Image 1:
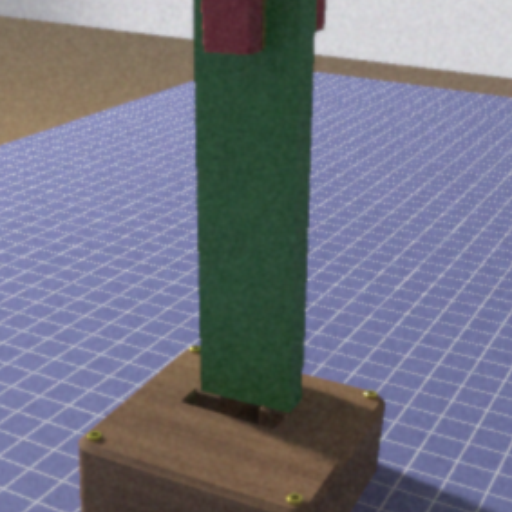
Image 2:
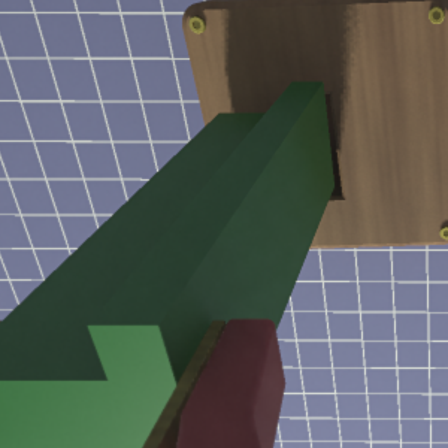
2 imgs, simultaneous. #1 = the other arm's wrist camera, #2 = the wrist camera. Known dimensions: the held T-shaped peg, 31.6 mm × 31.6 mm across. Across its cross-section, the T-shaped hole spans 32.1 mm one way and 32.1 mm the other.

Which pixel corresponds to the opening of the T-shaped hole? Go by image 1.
[248, 392]
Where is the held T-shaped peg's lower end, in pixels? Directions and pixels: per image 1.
[265, 381]
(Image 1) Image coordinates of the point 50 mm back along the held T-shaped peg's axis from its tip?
[267, 236]
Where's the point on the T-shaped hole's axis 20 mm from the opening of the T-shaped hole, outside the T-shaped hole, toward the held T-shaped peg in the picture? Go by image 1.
[251, 339]
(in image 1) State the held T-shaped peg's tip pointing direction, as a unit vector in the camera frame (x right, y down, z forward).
[0.02, 0.90, 0.44]
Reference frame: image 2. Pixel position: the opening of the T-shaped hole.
[284, 149]
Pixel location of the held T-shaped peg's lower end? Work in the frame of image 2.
[276, 136]
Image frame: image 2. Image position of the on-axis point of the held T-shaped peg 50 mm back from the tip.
[227, 204]
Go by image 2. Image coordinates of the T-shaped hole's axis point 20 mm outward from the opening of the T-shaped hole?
[268, 169]
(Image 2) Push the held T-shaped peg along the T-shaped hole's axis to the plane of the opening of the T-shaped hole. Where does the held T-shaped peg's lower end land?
[281, 130]
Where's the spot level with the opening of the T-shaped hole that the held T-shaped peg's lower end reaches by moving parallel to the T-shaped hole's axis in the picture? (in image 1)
[264, 397]
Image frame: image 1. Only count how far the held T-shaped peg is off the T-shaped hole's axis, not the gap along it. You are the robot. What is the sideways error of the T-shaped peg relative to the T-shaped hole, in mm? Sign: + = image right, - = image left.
+6 mm
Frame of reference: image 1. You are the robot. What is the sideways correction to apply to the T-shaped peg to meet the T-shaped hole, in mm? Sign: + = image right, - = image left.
-6 mm
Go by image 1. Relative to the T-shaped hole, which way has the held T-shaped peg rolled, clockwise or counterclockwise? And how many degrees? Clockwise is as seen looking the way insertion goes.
Clockwise, 2°
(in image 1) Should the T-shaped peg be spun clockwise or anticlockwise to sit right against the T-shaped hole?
anticlockwise
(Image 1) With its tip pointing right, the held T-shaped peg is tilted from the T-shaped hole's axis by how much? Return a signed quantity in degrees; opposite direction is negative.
3
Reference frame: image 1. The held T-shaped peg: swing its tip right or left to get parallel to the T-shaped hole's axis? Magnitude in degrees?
Left, 3°
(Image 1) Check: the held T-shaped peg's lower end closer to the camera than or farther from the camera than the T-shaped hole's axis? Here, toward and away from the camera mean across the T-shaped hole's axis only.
Closer
